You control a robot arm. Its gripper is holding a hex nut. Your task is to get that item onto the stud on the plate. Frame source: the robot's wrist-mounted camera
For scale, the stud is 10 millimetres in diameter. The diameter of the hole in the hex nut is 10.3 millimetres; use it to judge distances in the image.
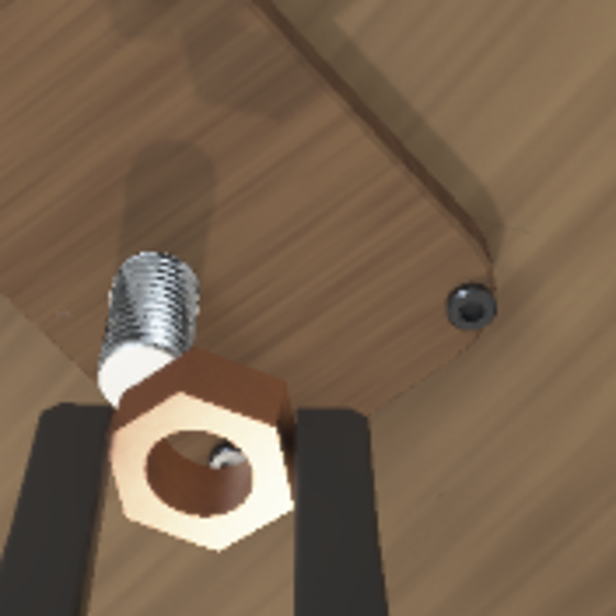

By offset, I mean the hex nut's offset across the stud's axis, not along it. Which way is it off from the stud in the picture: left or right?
Right

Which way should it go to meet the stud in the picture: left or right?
Left

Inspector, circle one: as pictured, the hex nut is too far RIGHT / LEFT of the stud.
Right

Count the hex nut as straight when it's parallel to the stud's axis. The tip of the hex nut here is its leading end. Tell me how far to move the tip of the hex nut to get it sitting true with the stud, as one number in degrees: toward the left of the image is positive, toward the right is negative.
6°

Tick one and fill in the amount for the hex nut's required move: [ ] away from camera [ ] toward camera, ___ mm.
Away from camera, 5.8 mm

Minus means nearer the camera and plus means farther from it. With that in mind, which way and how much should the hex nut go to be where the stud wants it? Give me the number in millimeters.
+5.8 mm
